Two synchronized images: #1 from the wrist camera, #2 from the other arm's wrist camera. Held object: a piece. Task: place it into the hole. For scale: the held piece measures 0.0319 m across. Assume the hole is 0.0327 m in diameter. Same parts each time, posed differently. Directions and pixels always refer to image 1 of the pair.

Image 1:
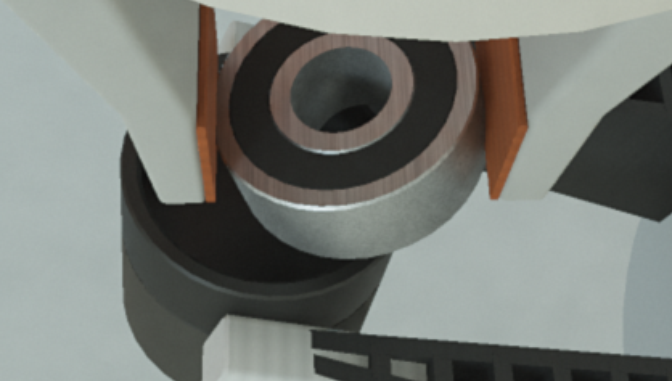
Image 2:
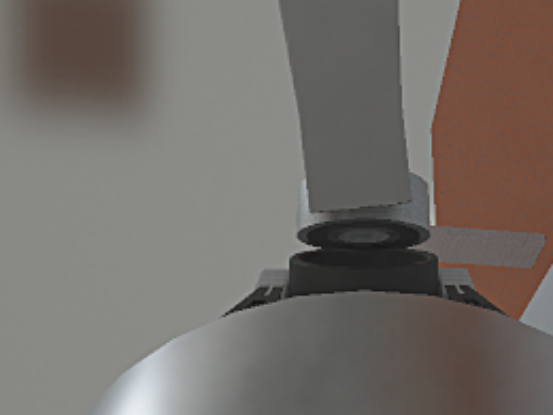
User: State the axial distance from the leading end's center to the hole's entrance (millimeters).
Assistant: 6.1

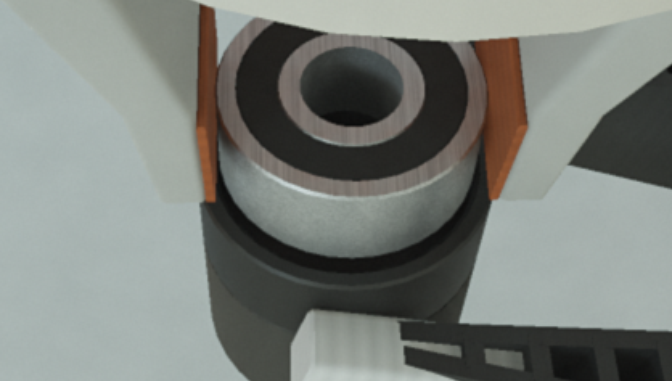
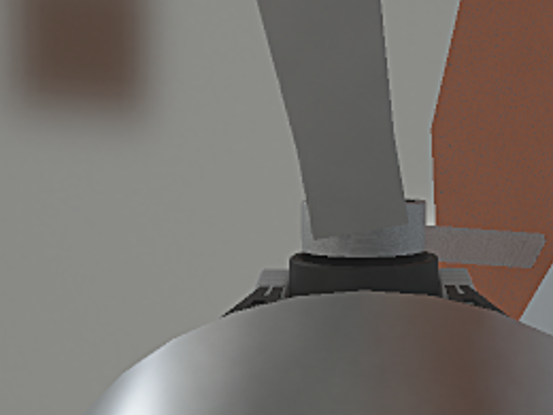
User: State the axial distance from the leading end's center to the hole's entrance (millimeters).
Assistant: 2.0

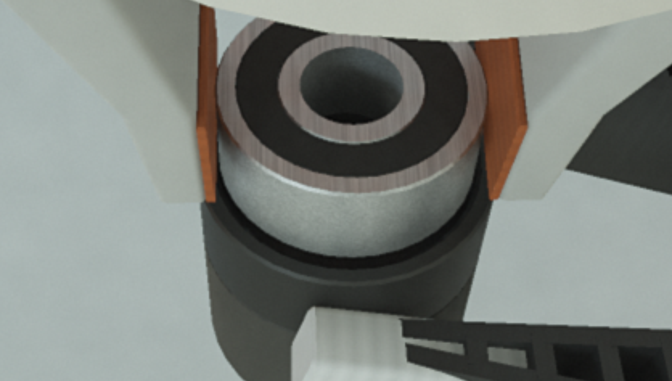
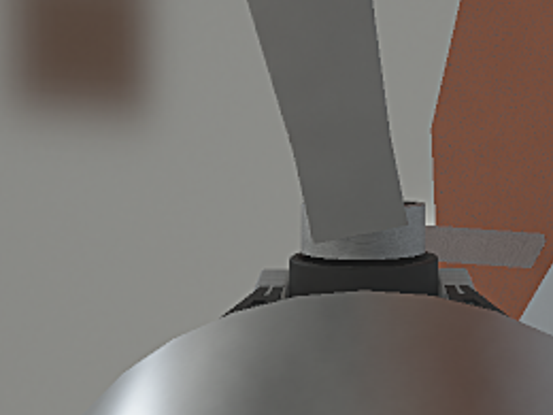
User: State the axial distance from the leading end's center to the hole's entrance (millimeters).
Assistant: 1.4

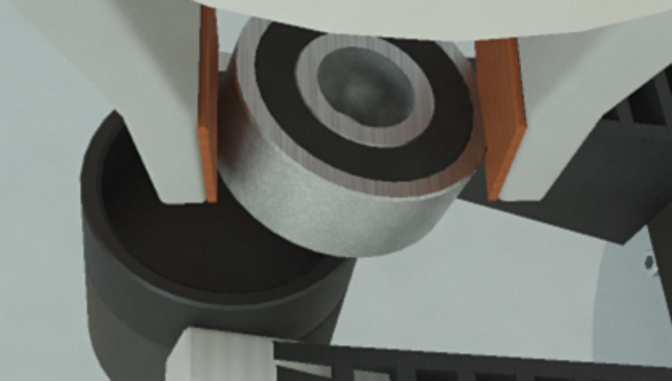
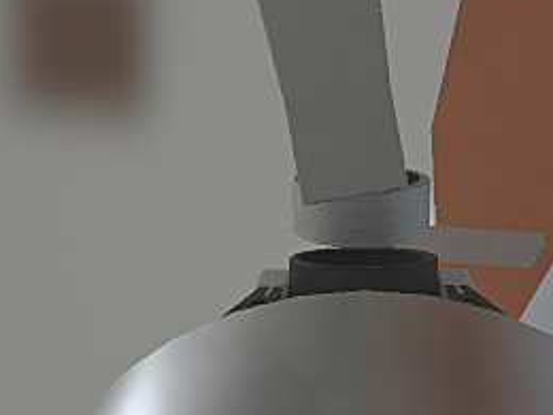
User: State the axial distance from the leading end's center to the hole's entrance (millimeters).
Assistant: 8.5
